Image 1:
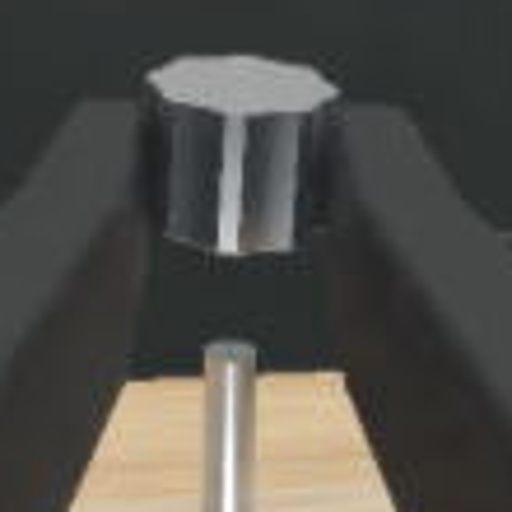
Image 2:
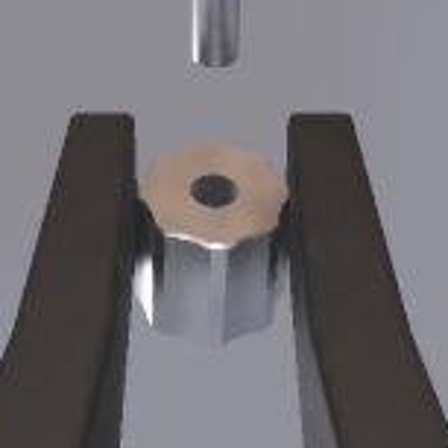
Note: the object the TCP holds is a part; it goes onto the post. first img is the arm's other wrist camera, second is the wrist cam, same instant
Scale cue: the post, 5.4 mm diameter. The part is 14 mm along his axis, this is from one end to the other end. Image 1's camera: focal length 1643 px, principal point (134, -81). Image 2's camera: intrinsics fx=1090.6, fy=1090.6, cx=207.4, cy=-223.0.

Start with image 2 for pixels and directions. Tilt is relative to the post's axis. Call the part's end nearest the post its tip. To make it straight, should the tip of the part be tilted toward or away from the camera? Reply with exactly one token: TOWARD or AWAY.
TOWARD
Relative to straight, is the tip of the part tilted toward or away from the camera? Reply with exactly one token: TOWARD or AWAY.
AWAY
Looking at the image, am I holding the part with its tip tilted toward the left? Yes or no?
No
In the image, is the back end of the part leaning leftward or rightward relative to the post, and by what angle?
Leftward, 3°
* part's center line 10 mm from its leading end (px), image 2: (210, 261)
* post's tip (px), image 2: (215, 53)
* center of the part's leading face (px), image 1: (233, 217)
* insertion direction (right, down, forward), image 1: [0.00, 0.99, 0.13]
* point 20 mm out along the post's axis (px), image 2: (215, 189)
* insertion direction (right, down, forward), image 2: [0.00, -0.92, -0.39]
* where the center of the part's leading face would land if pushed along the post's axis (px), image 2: (214, 80)
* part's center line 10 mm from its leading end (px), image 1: (239, 119)
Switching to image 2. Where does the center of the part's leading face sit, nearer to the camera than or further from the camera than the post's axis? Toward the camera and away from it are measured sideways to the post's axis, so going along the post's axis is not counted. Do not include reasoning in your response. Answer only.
nearer
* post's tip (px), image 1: (230, 351)
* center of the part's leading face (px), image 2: (214, 190)
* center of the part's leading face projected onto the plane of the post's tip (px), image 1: (232, 370)
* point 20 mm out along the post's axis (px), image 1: (232, 160)
